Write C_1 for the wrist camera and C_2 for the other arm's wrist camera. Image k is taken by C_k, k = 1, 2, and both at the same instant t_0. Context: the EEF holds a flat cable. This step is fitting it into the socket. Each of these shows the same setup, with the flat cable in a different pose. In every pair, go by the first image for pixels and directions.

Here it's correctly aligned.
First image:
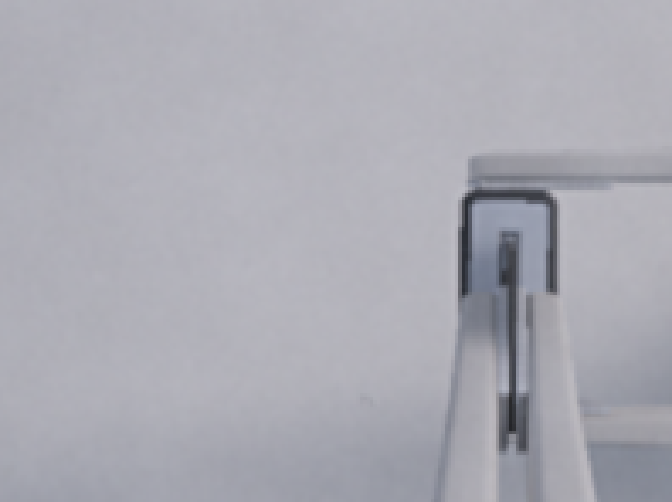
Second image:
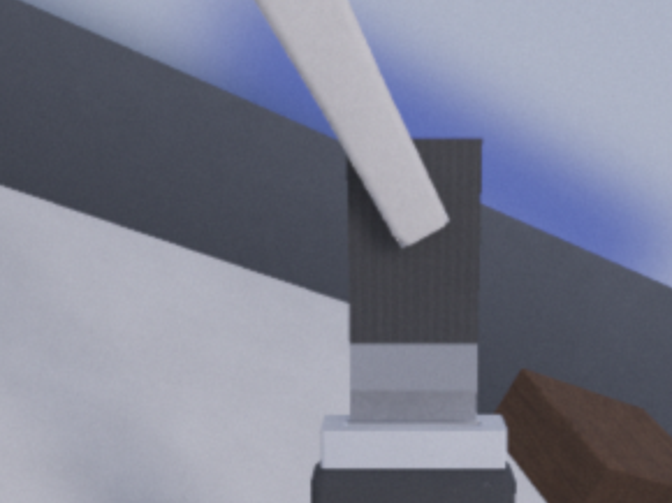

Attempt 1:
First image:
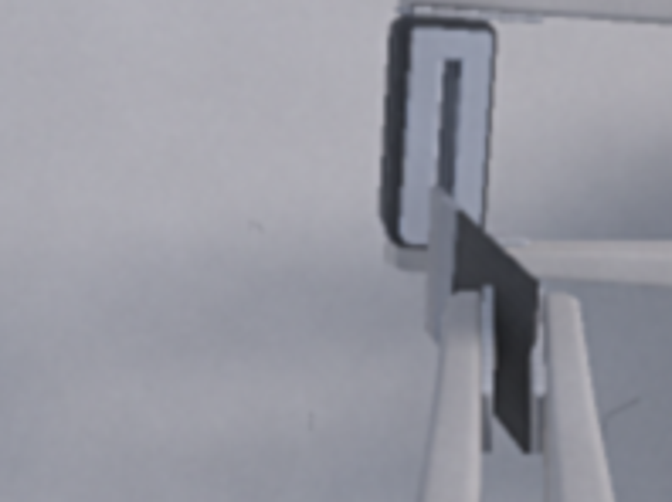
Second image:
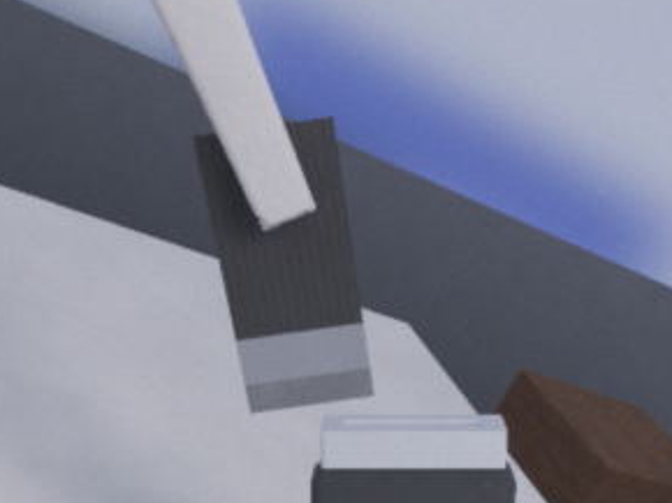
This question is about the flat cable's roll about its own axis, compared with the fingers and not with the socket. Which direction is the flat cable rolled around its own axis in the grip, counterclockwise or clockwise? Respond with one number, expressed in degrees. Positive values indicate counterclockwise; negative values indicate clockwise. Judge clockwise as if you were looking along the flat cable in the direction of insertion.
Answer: -2
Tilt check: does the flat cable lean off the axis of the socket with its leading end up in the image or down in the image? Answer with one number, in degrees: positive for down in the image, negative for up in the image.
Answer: -8
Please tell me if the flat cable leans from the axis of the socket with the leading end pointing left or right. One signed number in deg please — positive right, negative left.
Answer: -10
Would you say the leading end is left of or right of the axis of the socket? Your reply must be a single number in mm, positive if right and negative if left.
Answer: -2.0
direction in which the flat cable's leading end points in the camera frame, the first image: [-0.29, -0.27, 0.92]
